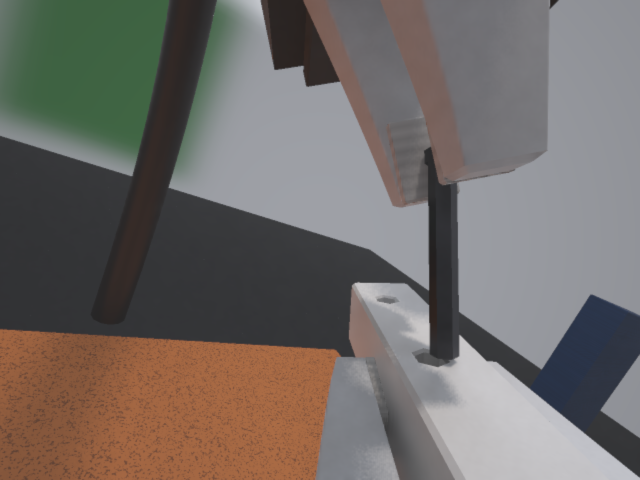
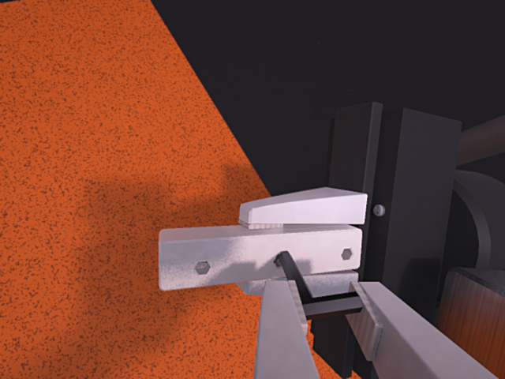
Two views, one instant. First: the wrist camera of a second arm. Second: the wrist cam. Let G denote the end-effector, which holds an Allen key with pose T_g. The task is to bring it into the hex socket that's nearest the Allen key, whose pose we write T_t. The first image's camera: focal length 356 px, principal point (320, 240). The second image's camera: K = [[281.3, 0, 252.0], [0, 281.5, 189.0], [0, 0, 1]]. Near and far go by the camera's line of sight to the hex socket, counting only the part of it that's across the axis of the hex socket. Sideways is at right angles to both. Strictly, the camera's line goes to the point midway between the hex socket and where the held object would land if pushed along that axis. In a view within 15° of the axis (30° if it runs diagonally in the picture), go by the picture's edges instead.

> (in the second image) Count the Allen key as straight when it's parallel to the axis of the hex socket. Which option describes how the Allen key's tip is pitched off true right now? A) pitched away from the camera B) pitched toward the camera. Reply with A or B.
A

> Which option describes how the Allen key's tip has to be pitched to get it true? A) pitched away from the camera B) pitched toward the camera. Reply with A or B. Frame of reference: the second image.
B

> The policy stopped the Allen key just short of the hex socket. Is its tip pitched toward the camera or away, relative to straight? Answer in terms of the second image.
Its tip is pitched away from the camera.

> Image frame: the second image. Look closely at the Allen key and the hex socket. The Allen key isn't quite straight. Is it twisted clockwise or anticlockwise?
anticlockwise

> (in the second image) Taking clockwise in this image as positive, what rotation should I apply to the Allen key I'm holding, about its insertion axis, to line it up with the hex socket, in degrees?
+9°

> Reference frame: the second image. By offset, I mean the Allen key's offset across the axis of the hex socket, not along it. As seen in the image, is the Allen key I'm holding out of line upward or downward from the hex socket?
upward

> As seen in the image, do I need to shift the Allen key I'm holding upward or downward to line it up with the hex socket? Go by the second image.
downward

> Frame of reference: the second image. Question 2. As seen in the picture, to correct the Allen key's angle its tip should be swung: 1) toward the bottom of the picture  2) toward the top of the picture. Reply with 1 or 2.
1

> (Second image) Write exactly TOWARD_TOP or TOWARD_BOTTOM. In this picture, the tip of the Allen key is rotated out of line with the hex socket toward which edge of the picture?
TOWARD_TOP

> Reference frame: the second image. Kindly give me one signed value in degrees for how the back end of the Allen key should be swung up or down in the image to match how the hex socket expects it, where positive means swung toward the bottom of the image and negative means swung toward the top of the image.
-10°
